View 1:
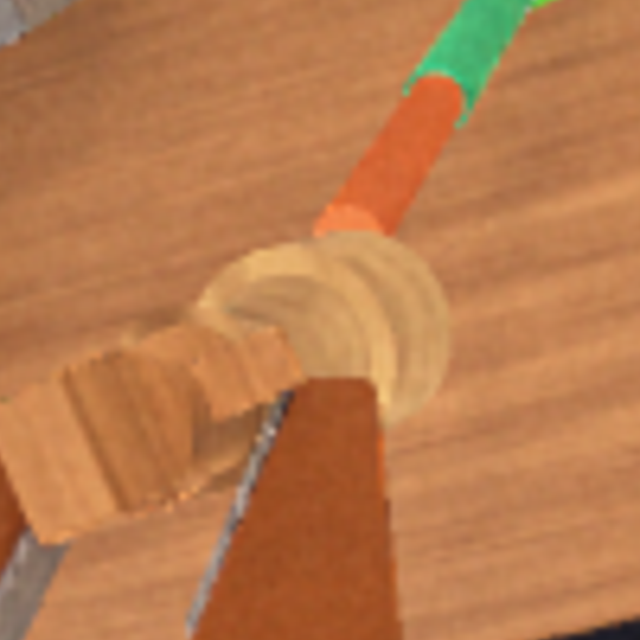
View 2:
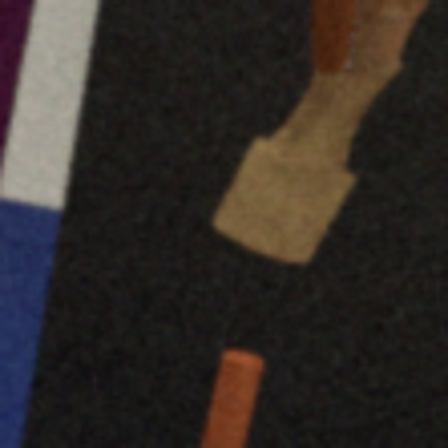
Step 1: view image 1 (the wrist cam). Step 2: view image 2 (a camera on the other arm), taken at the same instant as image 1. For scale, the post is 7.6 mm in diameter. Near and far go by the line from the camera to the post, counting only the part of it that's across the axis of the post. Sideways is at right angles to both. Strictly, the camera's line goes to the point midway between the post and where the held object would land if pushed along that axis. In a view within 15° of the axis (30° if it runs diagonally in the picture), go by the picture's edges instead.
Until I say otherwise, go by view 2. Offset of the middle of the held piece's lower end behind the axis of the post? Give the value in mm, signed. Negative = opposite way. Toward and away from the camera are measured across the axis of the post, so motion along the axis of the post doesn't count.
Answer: -5.3

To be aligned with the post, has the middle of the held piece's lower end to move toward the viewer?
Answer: no

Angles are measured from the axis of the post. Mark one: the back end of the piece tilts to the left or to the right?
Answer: right

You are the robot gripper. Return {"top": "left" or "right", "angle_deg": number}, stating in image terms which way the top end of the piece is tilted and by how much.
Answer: {"top": "right", "angle_deg": 14}
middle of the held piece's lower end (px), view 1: (354, 331)
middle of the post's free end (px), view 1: (349, 240)
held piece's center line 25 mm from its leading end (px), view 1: (261, 370)
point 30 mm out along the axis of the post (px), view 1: (287, 340)
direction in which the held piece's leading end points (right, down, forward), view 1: [0.10, -0.10, 0.99]
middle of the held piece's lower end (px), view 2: (259, 241)
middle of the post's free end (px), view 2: (243, 358)
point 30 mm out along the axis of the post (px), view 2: (275, 222)
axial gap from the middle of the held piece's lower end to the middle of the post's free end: 26.9 mm
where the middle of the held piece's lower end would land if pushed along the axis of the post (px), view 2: (230, 364)
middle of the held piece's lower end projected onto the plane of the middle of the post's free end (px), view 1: (402, 242)
